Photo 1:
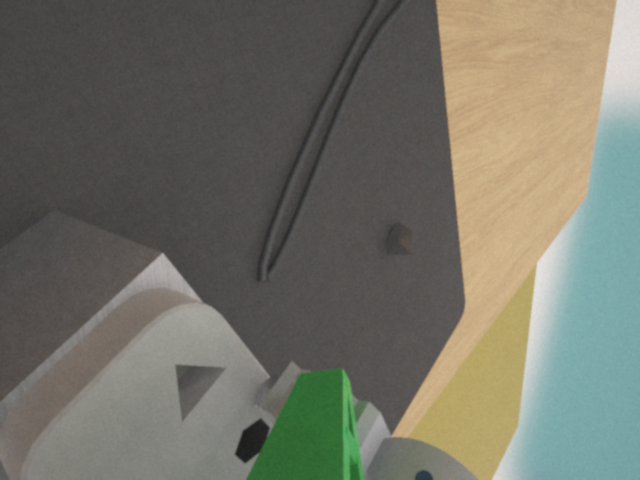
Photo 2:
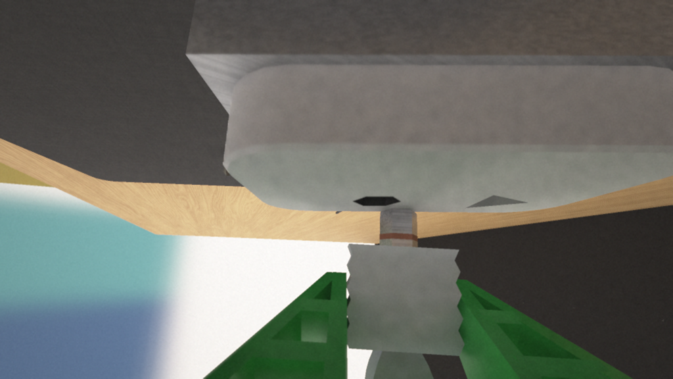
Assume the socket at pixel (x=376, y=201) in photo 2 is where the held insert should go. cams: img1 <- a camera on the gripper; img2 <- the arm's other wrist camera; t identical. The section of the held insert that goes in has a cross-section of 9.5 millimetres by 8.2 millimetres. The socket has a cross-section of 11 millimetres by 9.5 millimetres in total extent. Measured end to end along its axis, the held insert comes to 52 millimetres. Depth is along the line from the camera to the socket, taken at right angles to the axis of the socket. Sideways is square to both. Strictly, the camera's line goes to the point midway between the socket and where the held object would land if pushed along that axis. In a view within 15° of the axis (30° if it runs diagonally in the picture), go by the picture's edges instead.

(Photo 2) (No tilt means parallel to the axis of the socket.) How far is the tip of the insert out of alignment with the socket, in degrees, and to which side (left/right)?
3 degrees, right
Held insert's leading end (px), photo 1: (268,393)
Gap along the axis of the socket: 1 mm
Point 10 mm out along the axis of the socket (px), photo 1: (282,462)

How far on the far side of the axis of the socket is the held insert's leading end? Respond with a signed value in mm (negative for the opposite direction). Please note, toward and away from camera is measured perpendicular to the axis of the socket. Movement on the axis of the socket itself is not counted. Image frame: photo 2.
11
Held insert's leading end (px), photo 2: (398,212)
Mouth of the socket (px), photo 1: (253,440)

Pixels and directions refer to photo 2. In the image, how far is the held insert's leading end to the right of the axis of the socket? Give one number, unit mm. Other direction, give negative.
5
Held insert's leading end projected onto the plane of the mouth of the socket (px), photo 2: (398,209)
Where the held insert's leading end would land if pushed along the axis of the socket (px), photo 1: (266,392)
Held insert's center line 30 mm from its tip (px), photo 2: (398,341)
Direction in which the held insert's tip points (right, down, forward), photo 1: [-0.78, -0.21, 0.59]
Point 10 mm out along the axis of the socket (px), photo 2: (378,246)
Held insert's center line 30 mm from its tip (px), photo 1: (375,459)
